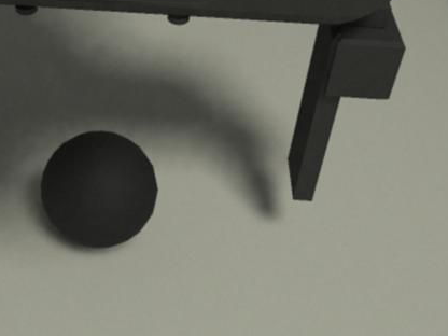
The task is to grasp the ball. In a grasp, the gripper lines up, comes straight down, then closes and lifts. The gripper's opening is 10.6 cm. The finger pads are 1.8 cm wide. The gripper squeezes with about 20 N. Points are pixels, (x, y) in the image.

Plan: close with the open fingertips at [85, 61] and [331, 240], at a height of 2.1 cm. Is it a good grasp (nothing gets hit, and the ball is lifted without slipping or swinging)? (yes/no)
no
